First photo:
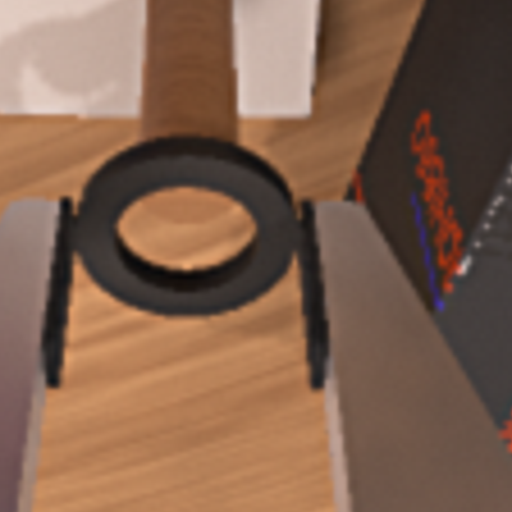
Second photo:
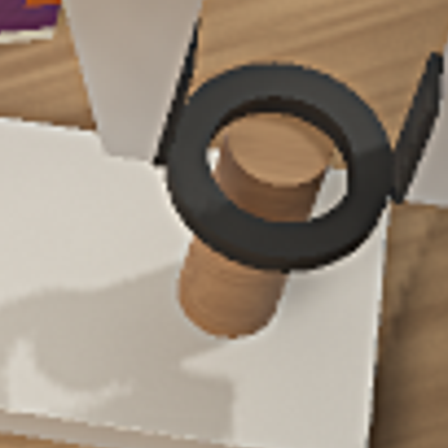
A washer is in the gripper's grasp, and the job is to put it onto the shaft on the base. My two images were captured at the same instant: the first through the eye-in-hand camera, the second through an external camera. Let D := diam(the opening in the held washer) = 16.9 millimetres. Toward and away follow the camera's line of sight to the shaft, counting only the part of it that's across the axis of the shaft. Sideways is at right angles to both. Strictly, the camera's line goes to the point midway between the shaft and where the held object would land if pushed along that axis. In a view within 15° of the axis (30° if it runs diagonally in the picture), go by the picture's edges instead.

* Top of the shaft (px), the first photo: x=188, y=185
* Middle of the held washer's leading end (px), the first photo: x=186, y=218
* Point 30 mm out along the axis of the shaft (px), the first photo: x=187, y=376
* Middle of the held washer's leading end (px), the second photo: x=275, y=175
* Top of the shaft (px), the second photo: x=281, y=138
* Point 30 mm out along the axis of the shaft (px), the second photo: x=323, y=14
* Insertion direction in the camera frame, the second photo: [0.01, 0.50, 0.87]
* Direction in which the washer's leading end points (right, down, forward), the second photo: [0.01, 0.50, 0.87]
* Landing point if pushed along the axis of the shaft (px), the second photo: x=275, y=176
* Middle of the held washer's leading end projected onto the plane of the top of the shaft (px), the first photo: x=186, y=218
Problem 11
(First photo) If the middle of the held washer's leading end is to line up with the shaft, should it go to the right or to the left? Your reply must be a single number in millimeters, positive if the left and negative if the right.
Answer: -0.2
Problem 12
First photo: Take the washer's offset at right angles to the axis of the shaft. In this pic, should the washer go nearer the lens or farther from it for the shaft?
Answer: Nearer
